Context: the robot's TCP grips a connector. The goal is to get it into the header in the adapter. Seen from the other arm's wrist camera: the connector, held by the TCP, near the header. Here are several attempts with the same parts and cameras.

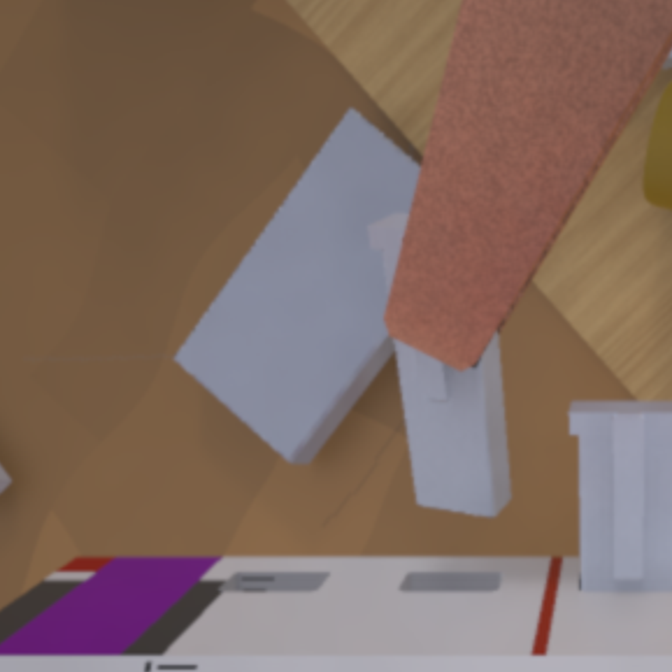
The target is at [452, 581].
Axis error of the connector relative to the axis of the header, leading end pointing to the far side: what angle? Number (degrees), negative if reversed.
11.4
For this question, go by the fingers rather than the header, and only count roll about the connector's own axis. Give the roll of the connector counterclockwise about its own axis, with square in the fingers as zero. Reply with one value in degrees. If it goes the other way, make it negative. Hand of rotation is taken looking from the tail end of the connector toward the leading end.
-18.5
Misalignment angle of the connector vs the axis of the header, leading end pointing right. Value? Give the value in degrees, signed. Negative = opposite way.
2.4
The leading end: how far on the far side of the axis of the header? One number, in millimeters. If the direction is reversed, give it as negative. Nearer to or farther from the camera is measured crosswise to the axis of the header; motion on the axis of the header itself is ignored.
10.3
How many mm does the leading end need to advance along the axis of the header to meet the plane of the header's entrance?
4.7 mm

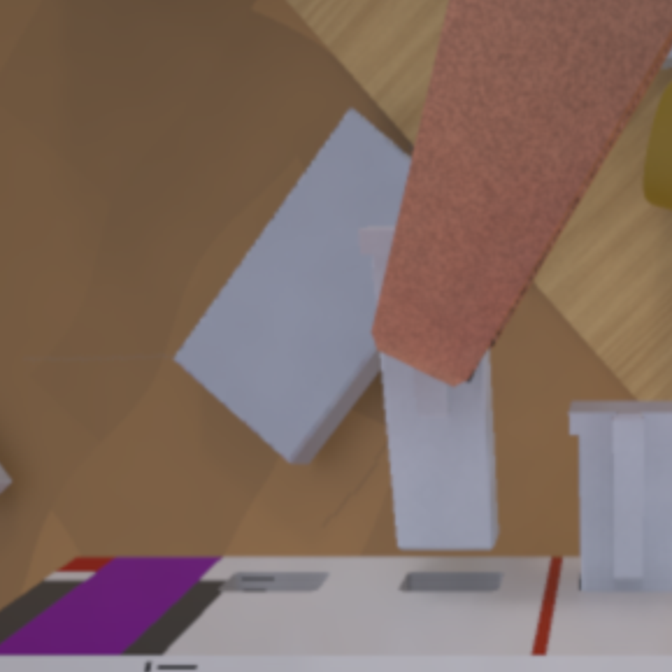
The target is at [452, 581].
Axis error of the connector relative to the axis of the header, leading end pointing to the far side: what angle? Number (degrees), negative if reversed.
0.0
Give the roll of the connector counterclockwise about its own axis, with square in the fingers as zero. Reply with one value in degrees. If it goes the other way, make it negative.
0.0
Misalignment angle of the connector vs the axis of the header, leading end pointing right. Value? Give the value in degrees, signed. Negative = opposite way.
0.0
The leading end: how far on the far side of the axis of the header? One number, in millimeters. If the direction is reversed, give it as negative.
0.0
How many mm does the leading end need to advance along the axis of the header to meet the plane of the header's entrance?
4.0 mm

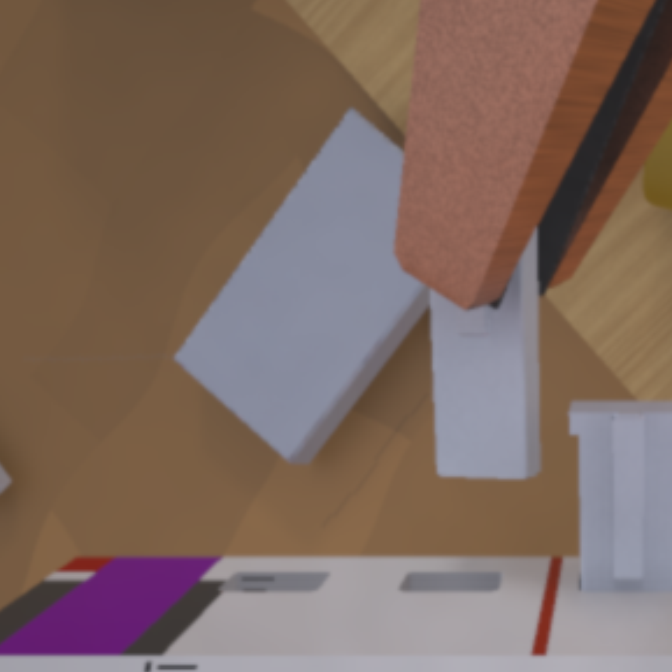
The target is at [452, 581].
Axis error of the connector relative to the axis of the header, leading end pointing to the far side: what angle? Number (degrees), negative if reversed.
-8.7
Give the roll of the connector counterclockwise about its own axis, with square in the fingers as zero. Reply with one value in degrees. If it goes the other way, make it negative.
9.8
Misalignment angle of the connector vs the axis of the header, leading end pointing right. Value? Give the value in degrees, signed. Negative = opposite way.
-1.7
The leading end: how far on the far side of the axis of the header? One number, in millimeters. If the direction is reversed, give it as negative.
1.6
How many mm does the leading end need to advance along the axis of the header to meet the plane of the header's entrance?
10.0 mm

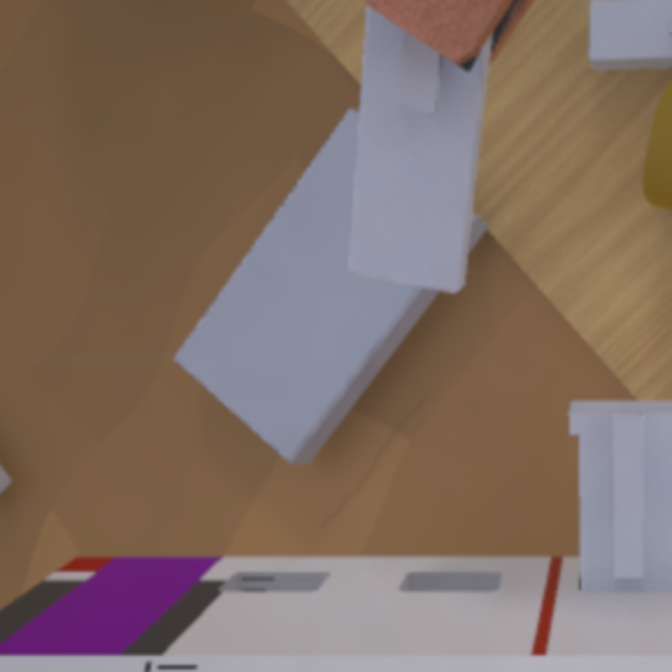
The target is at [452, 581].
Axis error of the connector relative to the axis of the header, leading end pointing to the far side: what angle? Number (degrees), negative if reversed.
2.4
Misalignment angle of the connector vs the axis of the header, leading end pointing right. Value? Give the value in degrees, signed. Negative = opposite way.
-9.8
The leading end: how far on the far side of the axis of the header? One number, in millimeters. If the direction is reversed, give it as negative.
-3.4
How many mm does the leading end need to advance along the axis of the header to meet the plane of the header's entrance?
28.3 mm

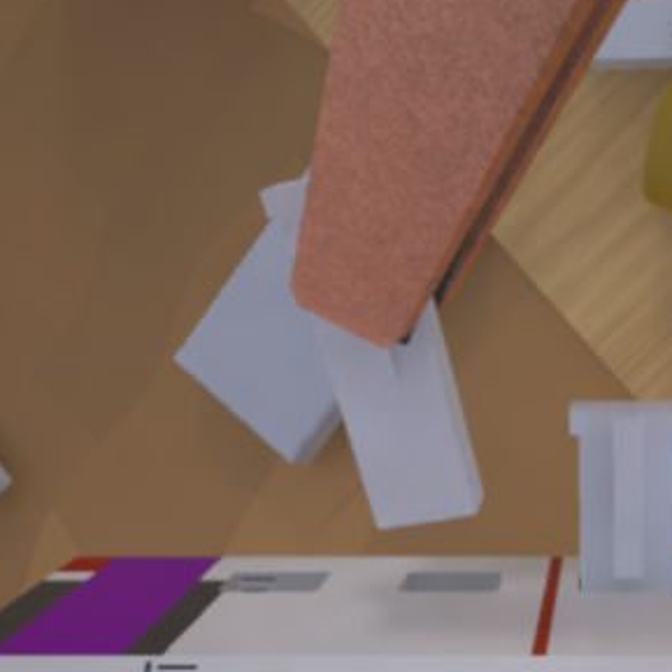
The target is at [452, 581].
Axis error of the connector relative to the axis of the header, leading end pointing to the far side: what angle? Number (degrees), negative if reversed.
3.2
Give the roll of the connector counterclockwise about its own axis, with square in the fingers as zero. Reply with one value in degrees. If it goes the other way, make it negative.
-0.6
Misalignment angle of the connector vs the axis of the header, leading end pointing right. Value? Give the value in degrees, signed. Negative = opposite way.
10.7
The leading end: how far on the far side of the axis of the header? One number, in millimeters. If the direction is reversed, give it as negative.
-5.5
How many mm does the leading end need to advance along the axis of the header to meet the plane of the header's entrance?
8.7 mm

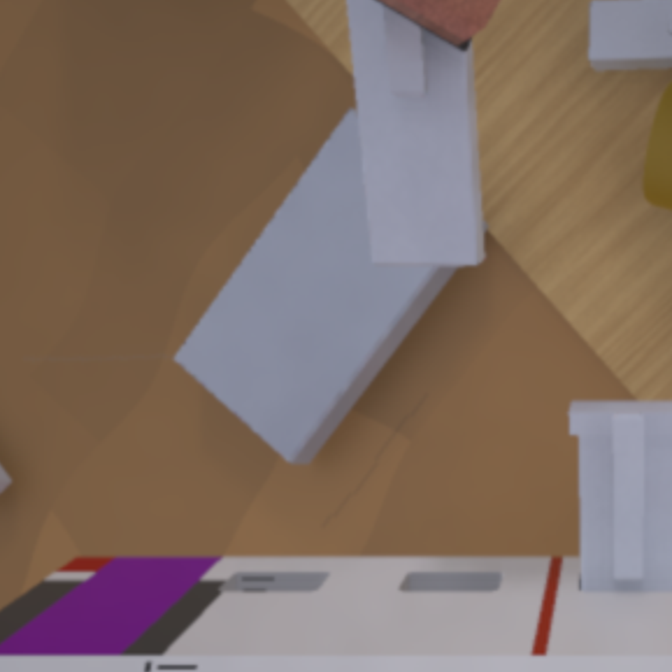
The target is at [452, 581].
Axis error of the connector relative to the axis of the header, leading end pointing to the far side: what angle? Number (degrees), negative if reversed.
-0.1
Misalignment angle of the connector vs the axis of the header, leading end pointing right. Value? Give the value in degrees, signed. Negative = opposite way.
0.4
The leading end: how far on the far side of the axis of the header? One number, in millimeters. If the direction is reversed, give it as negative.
0.0
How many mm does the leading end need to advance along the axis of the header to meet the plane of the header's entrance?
29.4 mm

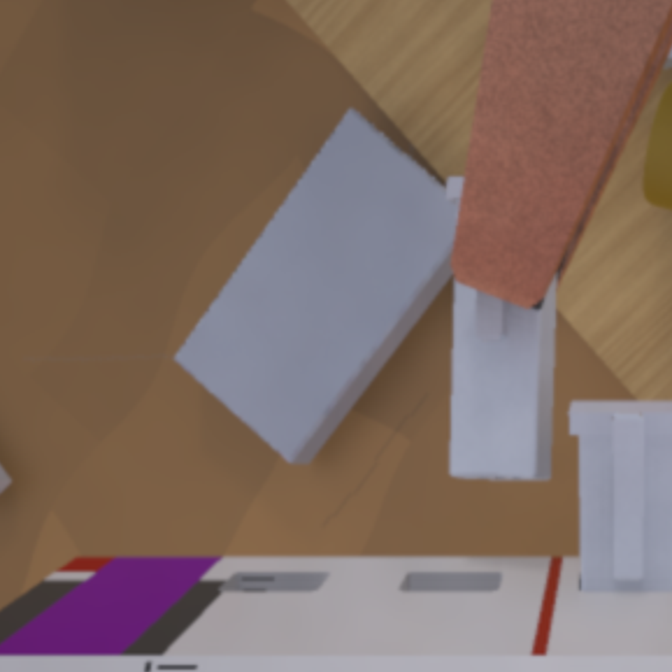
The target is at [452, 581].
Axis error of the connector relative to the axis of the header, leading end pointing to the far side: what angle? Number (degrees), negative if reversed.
-19.1
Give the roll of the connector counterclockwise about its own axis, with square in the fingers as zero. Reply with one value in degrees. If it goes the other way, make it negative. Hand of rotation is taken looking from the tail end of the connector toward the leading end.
-16.5
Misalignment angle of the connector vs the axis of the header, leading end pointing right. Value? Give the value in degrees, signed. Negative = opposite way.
-4.9
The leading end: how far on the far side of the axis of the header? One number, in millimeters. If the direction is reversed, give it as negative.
3.6
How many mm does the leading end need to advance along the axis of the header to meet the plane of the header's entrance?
9.0 mm

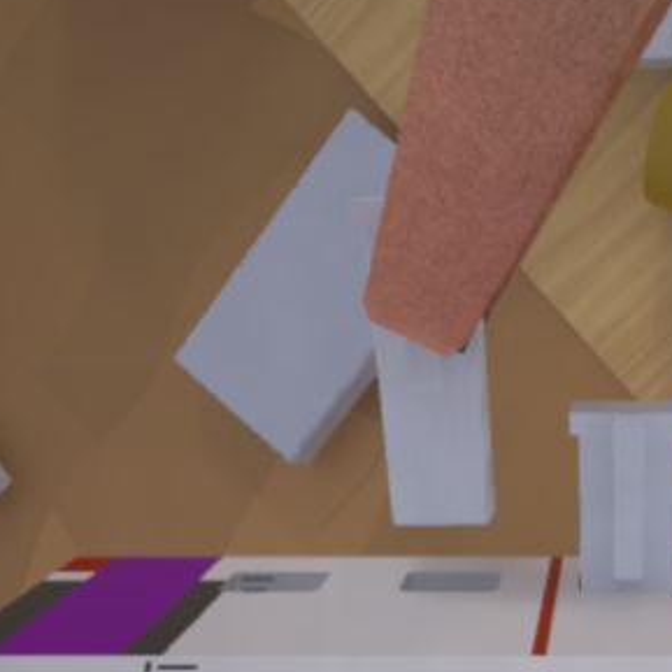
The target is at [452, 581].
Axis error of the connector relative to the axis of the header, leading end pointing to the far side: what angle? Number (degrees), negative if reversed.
-0.1
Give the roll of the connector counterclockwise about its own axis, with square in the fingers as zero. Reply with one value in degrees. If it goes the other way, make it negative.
0.0
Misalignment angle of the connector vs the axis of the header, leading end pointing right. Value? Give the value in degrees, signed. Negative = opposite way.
0.6
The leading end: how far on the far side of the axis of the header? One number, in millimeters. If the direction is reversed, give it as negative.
0.0
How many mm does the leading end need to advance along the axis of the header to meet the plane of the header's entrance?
6.4 mm
